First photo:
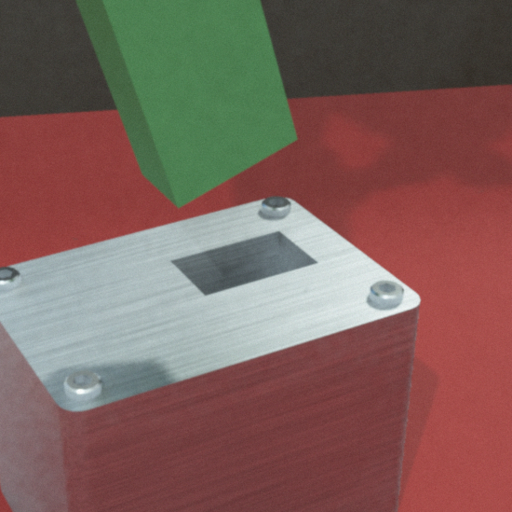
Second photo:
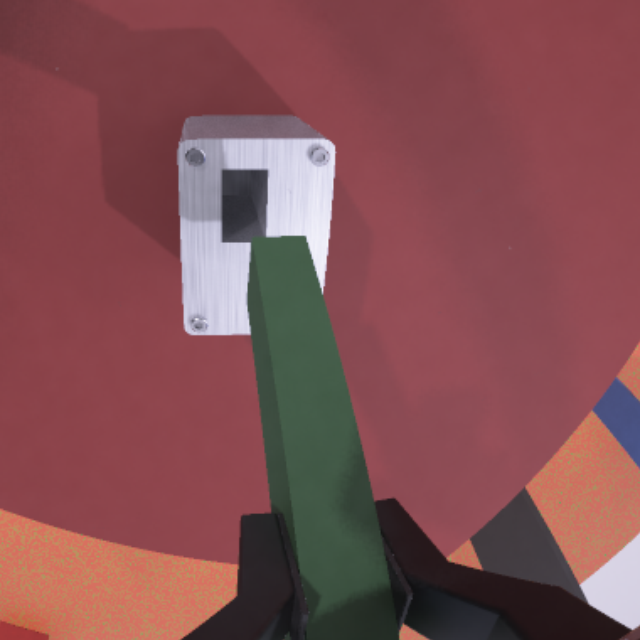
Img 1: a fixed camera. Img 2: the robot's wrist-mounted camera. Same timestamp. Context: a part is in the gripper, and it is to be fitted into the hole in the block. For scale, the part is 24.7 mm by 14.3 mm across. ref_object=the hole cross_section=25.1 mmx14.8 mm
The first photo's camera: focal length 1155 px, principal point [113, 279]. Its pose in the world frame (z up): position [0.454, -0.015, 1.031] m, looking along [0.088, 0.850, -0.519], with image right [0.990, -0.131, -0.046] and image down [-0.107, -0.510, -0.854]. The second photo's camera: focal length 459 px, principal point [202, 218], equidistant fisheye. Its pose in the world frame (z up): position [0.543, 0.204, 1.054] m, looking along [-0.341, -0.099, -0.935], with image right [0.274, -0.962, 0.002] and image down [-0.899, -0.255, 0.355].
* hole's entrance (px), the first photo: [243, 261]
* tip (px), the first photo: [218, 157]
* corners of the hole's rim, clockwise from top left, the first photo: [169, 260], [279, 230], [318, 263], [205, 295]
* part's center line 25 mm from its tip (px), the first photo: [179, 37]
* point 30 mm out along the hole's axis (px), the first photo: [245, 120]
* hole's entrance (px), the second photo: [244, 206]
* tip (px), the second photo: [274, 269]
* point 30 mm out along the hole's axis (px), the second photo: [254, 244]
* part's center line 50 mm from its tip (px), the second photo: [305, 436]
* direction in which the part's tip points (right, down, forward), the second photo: [-0.03, -0.62, 0.78]
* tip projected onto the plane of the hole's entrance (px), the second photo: [262, 232]
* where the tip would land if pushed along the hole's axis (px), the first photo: [218, 287]
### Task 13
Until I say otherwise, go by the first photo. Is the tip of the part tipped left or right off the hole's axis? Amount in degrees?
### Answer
right, 14.8°
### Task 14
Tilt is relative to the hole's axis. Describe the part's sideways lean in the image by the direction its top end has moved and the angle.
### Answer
Left, 14.8°
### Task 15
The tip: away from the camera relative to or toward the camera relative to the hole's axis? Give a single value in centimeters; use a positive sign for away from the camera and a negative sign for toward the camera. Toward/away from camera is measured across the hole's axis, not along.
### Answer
-1.0
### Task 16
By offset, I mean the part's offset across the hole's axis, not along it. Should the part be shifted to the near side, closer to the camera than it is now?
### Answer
No
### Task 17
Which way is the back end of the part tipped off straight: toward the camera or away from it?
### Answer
The back end is tipped toward the camera.
